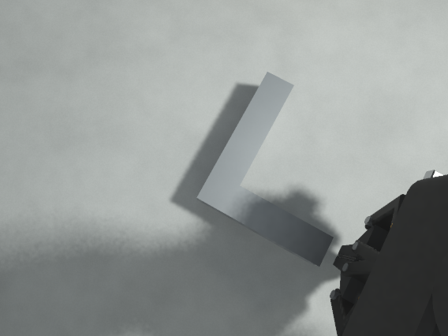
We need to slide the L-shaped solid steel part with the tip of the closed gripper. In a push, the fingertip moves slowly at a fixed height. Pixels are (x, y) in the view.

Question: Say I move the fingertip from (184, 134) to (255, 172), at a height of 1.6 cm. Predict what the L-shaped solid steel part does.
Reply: It slides along with almost no turn.
